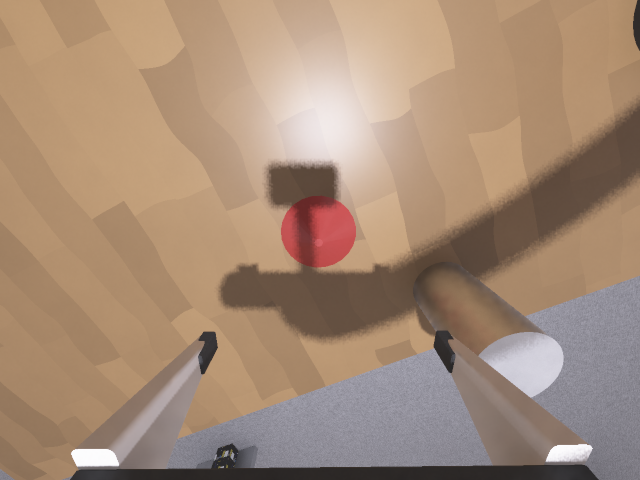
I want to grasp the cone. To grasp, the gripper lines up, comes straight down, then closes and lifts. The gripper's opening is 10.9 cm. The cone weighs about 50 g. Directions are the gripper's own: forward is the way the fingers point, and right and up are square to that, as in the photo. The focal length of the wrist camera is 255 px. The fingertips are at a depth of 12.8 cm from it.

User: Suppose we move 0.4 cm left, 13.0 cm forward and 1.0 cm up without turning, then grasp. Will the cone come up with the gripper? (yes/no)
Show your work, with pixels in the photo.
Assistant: Open fingertips: (261, 237) and (374, 237)
Their height above the table: 2.5 cm
Way in: clear.
The fingers overlap it by 0.5 cm from their tips.
They meet a corner or a slope.
That's too steep for friction to hold.
Answer: no

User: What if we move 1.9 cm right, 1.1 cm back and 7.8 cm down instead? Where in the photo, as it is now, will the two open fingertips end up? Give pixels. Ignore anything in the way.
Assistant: (262, 467) and (456, 465)

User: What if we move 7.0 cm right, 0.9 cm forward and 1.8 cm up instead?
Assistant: (355, 298) and (565, 297)

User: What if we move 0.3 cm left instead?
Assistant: (211, 339) and (428, 338)

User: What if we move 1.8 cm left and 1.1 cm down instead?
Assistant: (185, 357) and (397, 356)
